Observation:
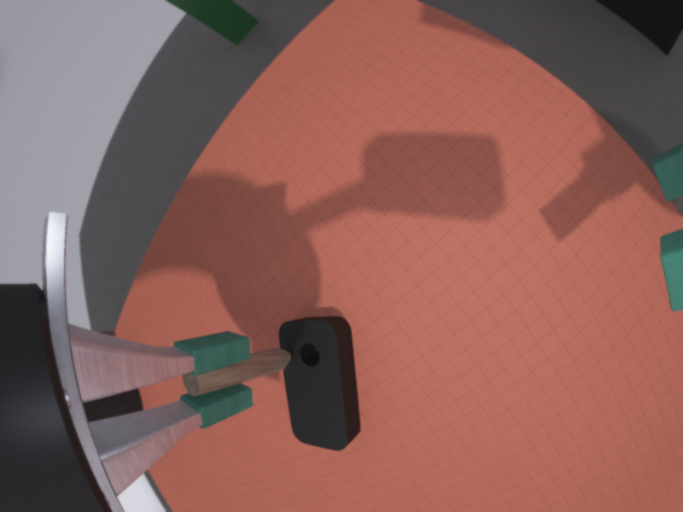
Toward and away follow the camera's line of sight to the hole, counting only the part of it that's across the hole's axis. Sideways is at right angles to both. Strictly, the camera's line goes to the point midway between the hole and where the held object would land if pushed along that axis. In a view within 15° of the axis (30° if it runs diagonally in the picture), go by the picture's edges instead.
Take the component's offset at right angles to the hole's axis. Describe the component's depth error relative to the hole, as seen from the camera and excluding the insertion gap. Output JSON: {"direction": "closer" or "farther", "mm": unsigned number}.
{"direction": "farther", "mm": 14.1}
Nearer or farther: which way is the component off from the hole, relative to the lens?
Farther
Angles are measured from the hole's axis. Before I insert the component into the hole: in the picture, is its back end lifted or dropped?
Lifted
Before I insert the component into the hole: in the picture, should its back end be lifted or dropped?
Dropped
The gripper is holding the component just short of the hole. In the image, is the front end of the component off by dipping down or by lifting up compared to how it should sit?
down
